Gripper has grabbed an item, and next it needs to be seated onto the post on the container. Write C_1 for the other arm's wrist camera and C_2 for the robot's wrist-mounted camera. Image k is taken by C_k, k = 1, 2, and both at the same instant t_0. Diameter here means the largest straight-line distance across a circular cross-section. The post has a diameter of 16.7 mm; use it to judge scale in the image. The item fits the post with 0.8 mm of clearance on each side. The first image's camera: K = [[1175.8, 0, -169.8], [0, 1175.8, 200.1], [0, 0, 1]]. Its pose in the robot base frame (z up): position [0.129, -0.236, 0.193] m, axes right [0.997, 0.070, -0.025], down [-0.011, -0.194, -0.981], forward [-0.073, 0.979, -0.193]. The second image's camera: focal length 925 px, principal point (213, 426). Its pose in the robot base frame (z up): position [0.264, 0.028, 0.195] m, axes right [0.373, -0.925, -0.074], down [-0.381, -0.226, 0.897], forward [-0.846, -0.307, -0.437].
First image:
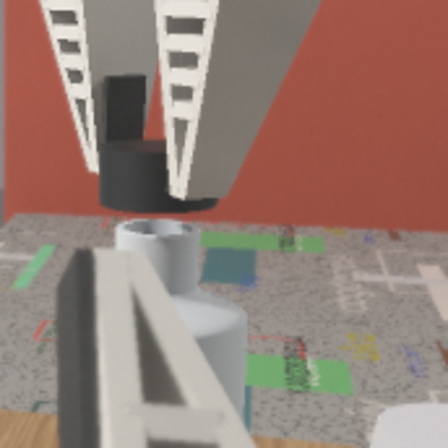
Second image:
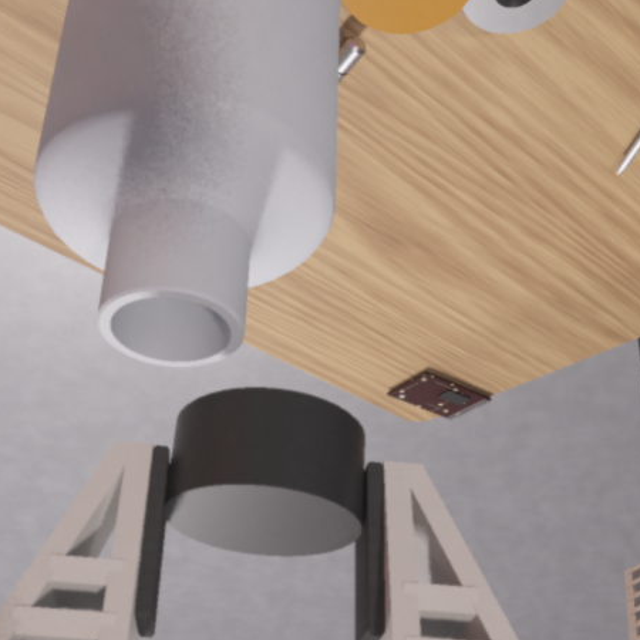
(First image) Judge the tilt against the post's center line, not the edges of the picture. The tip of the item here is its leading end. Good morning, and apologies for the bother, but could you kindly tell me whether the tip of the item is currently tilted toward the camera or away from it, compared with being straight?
Toward
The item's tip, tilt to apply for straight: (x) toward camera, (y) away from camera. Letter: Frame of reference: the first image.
y
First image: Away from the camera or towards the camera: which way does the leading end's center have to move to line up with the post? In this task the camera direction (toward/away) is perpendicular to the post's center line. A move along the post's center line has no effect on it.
away
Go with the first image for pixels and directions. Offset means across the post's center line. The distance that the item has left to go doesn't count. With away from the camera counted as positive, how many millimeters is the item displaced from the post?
-14.5 mm
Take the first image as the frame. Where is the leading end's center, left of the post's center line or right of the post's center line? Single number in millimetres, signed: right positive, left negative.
-0.1
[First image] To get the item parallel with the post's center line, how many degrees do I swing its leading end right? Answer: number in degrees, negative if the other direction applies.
-1
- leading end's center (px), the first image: (157, 204)
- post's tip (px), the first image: (157, 227)
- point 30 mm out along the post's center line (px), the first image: (162, 80)
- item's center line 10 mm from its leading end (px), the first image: (158, 152)
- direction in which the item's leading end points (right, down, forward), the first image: [0.03, 0.99, 0.16]
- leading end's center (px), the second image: (270, 431)
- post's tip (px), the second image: (170, 331)
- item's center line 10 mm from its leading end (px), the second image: (262, 511)
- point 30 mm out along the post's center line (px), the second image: (141, 591)
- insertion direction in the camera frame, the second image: [0.07, -0.90, 0.44]
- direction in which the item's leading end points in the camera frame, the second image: [0.11, -0.89, 0.44]
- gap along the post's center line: 7.7 mm
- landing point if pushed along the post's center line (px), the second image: (273, 373)
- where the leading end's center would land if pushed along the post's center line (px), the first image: (156, 243)
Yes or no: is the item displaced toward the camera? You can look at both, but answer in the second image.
No
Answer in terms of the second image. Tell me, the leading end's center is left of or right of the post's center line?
right
